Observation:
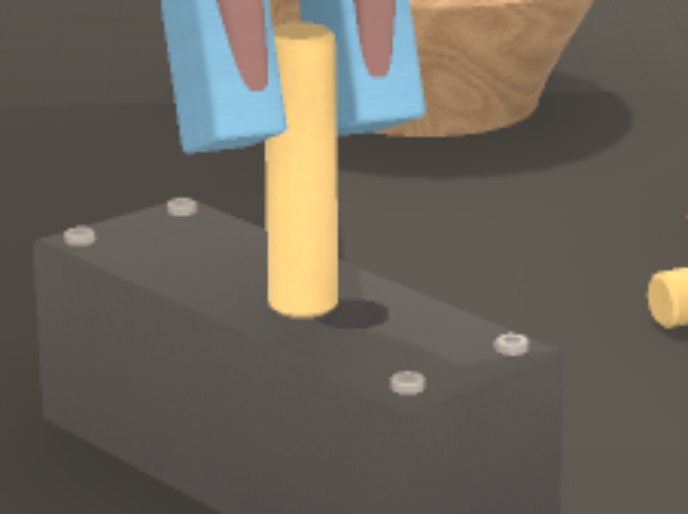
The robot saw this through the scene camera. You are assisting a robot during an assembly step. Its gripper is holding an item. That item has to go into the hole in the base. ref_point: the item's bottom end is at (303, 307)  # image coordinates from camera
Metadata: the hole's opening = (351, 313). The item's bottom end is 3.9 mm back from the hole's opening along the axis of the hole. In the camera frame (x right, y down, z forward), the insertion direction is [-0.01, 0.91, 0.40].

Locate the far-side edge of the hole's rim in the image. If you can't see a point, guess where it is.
(351, 299)

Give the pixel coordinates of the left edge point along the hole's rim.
(312, 314)

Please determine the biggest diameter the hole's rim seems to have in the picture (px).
78

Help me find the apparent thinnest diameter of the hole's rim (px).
30

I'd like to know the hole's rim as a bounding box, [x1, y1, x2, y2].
[312, 299, 390, 329]

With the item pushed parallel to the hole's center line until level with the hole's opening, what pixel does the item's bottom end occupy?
(303, 330)

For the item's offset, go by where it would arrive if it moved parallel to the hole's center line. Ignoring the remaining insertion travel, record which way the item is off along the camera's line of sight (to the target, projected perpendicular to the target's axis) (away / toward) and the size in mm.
Toward, 6.5 mm

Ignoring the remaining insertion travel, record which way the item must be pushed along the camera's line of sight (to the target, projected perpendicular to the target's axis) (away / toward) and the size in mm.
Away, 6.5 mm

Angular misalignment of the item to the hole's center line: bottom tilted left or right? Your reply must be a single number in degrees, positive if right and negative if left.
0
